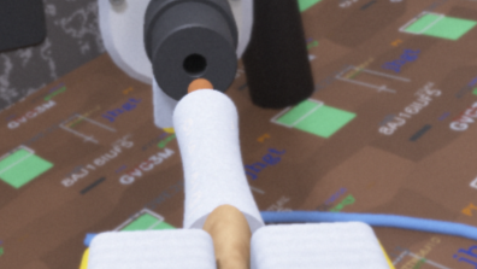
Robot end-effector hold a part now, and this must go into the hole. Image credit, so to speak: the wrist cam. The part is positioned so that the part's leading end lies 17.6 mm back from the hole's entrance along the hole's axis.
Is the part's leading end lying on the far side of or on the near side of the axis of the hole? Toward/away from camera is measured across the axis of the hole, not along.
Near side
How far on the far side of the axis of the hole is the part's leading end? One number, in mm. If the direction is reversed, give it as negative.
-3
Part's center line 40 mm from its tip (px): (221, 221)
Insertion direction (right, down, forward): [-0.01, -0.34, 0.94]
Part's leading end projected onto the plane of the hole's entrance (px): (194, 49)
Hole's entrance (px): (195, 65)
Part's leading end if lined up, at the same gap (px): (201, 106)
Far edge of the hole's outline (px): (196, 76)
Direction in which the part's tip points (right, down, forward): [-0.01, -0.30, 0.95]
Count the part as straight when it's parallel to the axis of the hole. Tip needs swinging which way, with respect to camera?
Toward the camera.
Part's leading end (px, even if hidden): (200, 89)
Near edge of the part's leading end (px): (198, 79)
